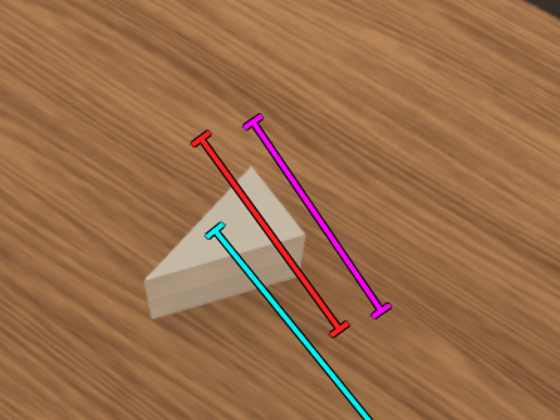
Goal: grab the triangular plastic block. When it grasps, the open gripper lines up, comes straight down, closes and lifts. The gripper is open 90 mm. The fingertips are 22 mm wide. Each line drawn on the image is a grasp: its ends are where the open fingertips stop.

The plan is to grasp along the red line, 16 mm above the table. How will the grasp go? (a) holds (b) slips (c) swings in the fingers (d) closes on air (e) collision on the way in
a
